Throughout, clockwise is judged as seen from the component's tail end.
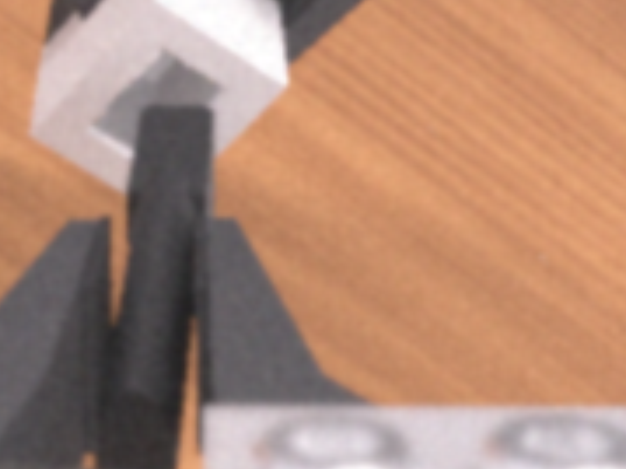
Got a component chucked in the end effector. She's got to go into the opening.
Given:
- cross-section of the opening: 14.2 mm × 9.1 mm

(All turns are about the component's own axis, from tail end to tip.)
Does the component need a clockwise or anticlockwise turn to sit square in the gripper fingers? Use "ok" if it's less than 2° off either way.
ok
